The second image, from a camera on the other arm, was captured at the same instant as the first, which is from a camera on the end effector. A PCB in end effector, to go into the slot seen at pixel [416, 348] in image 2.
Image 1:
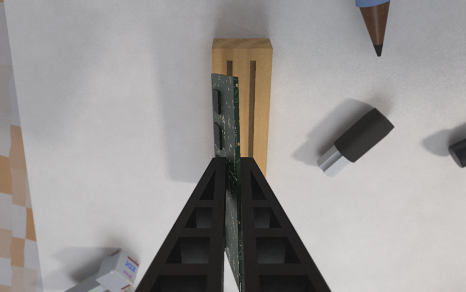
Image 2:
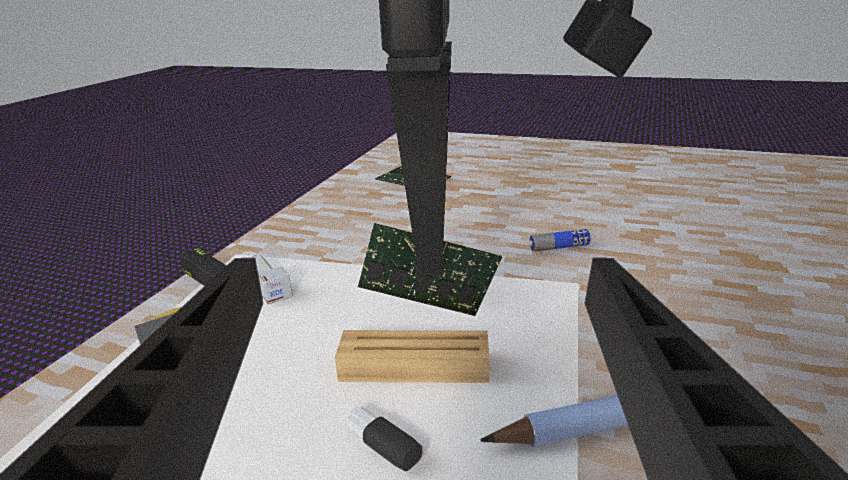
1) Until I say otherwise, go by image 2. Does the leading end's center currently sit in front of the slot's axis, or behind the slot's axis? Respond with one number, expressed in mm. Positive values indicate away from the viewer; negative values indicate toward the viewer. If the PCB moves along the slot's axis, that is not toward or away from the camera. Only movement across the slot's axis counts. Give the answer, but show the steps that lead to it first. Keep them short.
Image 2: leading end at [417, 301], slot at [416, 348]
Image 1: leading end at [216, 156], slot at [251, 132]
Let g be the gap along the axis, d the offset away from image 2's camera, and s the offset to the right in image 2
s ≈ 2.0 mm
In image 2 it looks 28.3 mm out along the axis: 0.8 g + 0.6 d = 28.3
In image 1 it looks -16.9 mm across the axis (right is positive): -1.0 d = -16.9
Solving: g = 22.7 mm, d = 16.9 mm
=> 16.9

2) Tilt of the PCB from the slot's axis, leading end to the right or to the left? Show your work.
Leading end at [417, 301]
20 mm back along its center line: [425, 277]
If it were straight, that would be at [415, 272]
The difference has a component of 9.5 px to the right
At about 1.69 px/mm, that's 9.5 / 1.69 = 5.6 mm
Its rear end leans asin(5.6 / 20) = 16° that way, so its leading end points to the left
=> left

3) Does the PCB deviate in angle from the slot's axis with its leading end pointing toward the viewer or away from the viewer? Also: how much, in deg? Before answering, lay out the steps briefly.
Leading end at [417, 301]
20 mm back along its center line: [425, 277]
If it were straight, that would be at [415, 272]
The difference has a component of 3.8 px toward the viewer
At about 0.84 px/mm, that's 3.8 / 0.84 = 4.5 mm
Its rear end leans asin(4.5 / 20) = 13° that way, so its leading end points away from the viewer
=> away, 13°
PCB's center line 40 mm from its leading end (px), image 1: [233, 183]
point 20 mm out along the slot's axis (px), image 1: [253, 153]
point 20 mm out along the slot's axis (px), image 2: [414, 320]
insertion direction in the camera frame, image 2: [0.04, 0.90, 0.44]
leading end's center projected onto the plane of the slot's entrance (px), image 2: [418, 332]
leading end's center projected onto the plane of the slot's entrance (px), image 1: [218, 132]

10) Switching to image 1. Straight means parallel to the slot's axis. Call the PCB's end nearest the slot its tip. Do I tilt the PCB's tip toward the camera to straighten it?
Yes.

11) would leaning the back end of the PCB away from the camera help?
yes
